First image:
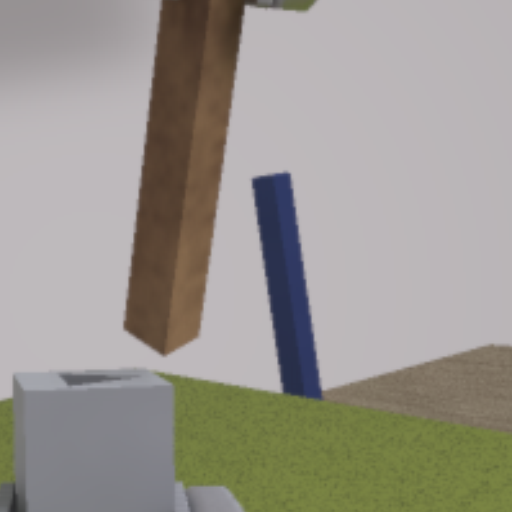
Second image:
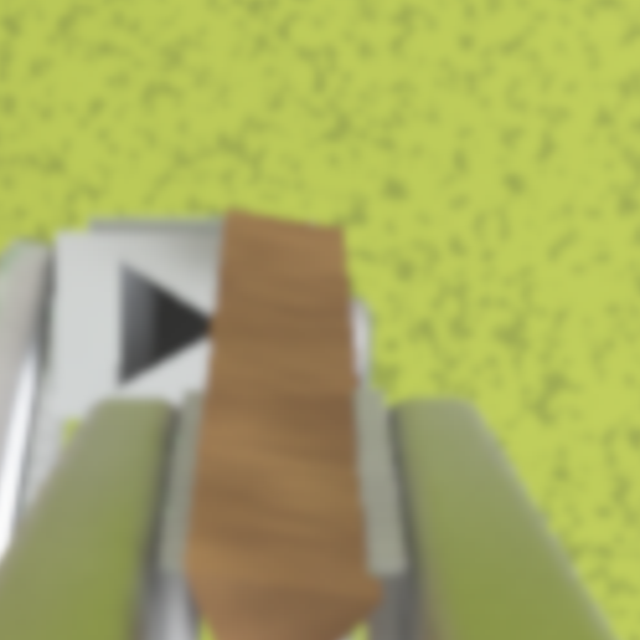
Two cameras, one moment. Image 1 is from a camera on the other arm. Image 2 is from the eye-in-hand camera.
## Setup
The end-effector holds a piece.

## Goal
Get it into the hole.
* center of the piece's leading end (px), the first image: (162, 340)
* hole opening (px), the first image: (89, 378)
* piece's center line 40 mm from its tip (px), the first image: (205, 6)
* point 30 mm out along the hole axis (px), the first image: (84, 118)
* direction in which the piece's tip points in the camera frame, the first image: [-0.10, 0.95, 0.30]
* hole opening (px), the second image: (155, 325)
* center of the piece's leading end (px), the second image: (279, 250)
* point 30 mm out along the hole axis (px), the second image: (95, 343)
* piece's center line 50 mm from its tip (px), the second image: (275, 487)
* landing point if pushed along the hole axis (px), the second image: (282, 250)
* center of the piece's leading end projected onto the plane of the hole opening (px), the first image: (162, 368)
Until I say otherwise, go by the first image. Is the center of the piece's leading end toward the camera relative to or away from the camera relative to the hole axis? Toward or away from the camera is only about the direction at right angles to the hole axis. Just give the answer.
away
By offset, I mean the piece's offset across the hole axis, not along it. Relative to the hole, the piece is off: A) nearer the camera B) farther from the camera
B
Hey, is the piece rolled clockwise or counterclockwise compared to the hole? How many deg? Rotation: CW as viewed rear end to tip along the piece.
counterclockwise, 20°
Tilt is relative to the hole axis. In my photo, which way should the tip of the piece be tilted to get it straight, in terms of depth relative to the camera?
Toward the camera
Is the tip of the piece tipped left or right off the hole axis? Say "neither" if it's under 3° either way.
left
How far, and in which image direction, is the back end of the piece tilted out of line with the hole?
7° to the right
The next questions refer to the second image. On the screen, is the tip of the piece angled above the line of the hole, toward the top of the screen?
Yes
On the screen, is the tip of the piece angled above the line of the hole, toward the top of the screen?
Yes
